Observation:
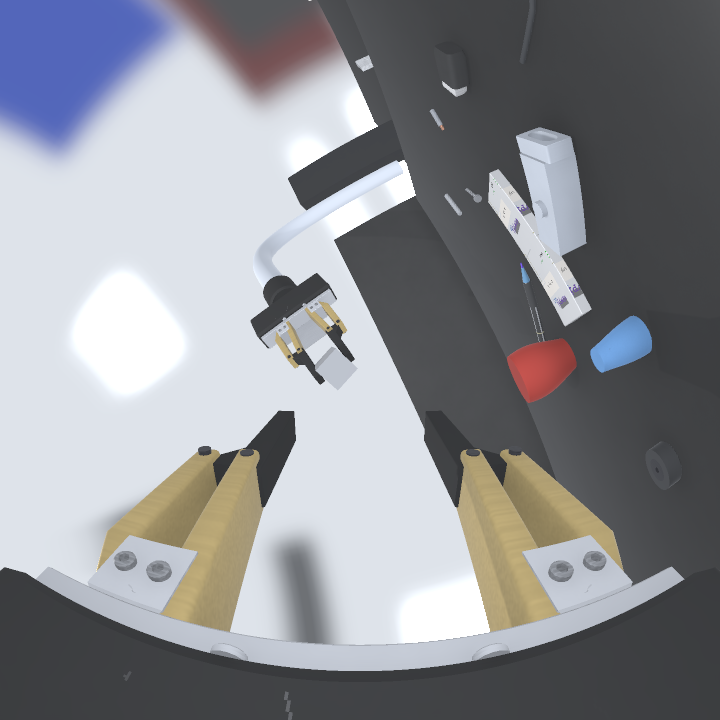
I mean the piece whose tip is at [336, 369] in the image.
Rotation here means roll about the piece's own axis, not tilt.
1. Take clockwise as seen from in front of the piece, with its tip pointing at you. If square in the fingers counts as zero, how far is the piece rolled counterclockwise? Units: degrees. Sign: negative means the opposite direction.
+12

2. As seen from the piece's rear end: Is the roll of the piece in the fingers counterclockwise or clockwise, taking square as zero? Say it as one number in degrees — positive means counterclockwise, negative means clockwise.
-12

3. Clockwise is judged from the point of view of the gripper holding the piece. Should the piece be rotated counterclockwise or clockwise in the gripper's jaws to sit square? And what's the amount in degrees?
counterclockwise, 12°

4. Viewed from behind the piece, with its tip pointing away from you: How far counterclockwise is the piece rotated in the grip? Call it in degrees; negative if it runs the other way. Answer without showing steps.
-12

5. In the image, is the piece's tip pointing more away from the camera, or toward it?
toward
